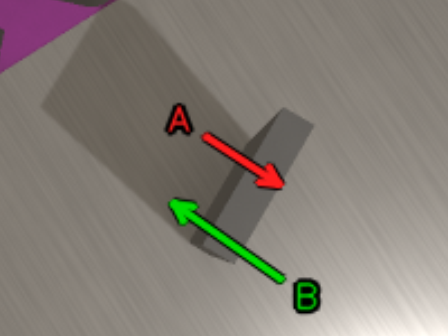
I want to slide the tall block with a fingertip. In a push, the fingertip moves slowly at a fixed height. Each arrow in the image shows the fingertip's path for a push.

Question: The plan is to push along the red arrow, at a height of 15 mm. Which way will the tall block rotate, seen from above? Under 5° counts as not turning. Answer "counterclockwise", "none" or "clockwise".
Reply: clockwise
